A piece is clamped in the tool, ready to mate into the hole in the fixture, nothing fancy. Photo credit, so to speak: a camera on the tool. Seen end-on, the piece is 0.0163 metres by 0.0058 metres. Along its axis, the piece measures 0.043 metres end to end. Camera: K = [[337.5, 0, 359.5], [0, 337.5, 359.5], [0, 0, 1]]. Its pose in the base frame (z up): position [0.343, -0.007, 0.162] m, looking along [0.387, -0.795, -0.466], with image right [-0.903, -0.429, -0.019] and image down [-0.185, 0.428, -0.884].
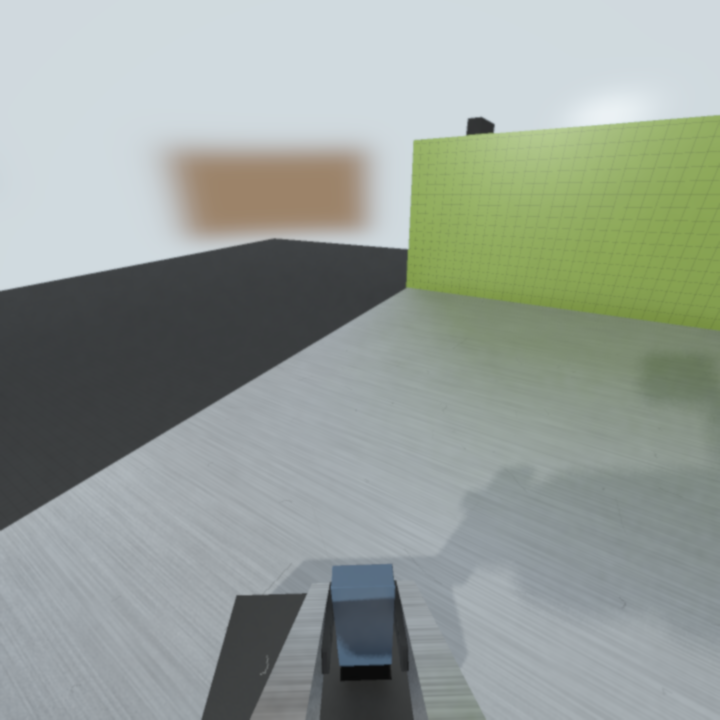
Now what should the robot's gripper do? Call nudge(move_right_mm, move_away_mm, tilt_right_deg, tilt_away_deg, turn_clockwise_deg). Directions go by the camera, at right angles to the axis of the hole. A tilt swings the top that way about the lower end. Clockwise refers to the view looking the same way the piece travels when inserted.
nudge(0.0, -0.1, 0, 0, 0)
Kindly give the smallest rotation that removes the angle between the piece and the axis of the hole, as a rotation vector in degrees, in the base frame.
[0, 0, 0]
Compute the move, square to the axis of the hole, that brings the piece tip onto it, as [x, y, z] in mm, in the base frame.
[0.0, 0.1, 0.0]
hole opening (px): (365, 667)
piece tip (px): (365, 653)
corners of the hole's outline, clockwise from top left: (340, 656), (390, 654), (392, 679), (339, 681)
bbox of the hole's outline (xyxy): [339, 654, 392, 681]
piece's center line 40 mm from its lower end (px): (362, 581)
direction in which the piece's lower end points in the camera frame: [0.02, 0.89, 0.46]
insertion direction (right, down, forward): [0.02, 0.88, 0.47]
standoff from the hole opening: 9.6 mm
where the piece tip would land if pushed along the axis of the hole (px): (365, 667)
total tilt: 0.3°
